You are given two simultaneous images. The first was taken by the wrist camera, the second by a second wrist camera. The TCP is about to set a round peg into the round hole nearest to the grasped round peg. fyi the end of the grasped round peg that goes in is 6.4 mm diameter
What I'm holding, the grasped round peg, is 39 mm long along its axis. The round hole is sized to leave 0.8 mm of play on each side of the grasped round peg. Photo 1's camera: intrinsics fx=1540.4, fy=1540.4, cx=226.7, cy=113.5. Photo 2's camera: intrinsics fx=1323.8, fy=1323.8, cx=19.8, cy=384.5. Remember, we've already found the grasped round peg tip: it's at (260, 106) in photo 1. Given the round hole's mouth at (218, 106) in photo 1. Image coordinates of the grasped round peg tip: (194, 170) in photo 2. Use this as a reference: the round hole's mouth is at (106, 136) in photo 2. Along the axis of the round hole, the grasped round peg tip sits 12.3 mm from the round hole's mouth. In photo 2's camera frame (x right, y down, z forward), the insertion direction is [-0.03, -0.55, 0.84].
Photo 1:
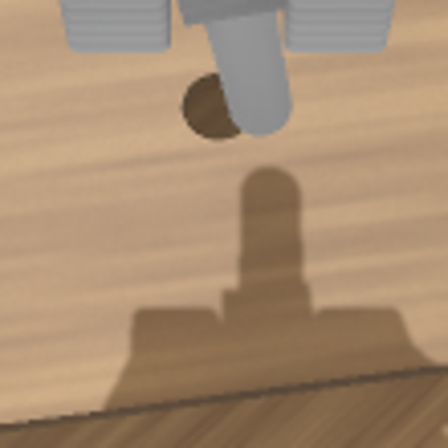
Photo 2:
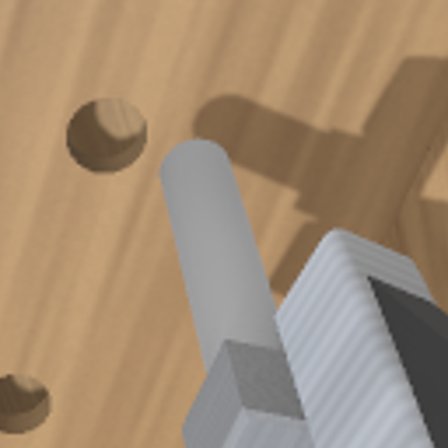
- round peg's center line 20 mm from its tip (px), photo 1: (242, 26)
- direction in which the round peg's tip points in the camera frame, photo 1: [0.10, 0.35, 0.93]
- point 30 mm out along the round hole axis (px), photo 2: (140, 283)
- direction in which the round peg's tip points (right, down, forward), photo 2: [-0.04, -0.64, 0.77]
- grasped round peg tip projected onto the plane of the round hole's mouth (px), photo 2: (176, 118)
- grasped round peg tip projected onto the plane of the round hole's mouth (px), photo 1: (258, 152)

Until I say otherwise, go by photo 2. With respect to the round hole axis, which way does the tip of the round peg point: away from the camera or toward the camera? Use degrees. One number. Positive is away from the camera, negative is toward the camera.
-6.5

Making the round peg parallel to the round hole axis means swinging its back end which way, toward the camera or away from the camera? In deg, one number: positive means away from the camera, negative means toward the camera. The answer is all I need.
-6.5

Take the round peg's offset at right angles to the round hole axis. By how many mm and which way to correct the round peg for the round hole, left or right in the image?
7 mm left
